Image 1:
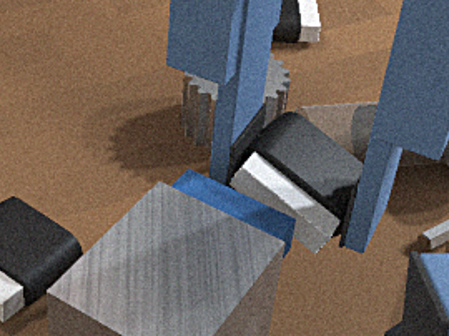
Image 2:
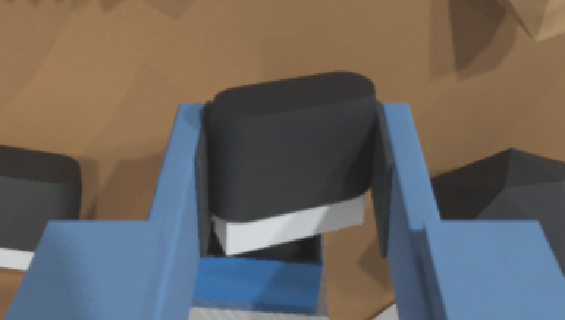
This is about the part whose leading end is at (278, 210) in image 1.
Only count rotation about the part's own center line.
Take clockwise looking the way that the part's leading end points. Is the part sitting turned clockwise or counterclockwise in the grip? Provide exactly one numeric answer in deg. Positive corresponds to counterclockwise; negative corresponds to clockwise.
22
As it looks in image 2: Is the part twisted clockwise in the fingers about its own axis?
No
